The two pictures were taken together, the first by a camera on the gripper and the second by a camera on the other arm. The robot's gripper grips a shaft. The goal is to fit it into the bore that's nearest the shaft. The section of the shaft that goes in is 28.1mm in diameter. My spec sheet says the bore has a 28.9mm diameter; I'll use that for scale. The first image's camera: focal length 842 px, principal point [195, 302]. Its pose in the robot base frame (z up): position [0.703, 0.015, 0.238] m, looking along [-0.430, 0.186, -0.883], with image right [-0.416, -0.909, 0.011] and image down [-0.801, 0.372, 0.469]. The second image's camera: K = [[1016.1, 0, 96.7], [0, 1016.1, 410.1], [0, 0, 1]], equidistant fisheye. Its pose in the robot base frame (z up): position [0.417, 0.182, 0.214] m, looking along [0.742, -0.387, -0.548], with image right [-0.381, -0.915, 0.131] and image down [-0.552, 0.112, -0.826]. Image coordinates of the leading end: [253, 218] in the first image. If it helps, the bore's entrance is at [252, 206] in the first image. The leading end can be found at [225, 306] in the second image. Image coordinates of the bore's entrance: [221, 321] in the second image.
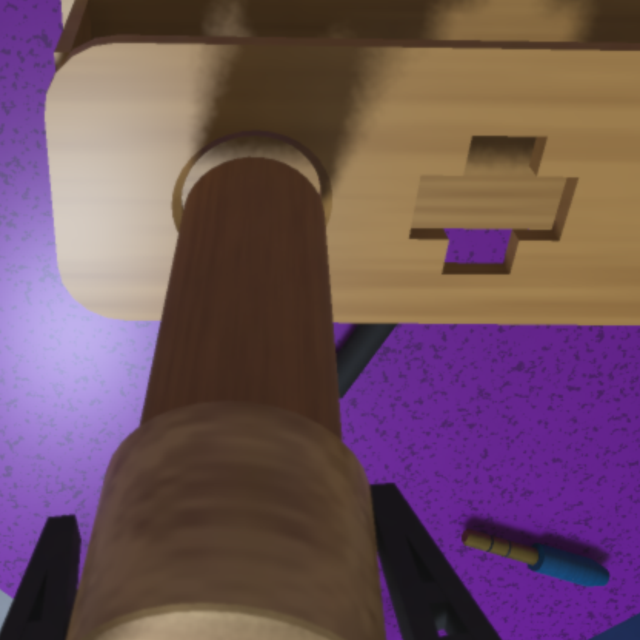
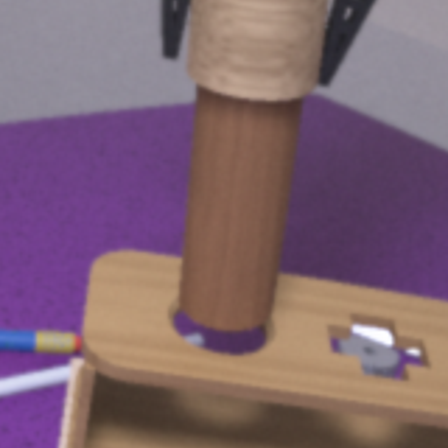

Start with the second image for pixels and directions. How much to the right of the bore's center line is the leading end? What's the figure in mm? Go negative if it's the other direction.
0

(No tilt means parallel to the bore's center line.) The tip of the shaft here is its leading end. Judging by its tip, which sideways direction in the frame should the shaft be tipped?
Left

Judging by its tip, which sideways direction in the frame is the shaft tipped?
Right

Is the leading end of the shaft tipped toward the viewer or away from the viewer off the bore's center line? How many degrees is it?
1 deg away

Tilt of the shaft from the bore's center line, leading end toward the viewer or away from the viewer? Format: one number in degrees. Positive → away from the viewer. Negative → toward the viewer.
1

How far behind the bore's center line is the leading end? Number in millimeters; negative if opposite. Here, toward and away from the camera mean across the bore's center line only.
0
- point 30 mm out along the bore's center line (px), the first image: [263, 287]
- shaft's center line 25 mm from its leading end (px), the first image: [249, 288]
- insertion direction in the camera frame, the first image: [-0.01, -0.57, 0.82]
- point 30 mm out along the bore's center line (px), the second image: [242, 235]
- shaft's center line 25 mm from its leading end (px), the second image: [234, 234]
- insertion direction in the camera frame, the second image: [-0.12, 0.76, 0.64]
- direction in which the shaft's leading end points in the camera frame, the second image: [-0.03, 0.76, 0.65]
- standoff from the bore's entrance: 5 mm
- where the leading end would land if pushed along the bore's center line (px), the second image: [221, 321]
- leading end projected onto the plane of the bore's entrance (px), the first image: [251, 205]

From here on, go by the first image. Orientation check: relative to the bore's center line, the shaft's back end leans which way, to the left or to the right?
left

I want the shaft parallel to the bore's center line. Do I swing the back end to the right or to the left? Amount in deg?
6 deg right

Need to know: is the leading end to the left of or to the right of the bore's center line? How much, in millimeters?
0 mm
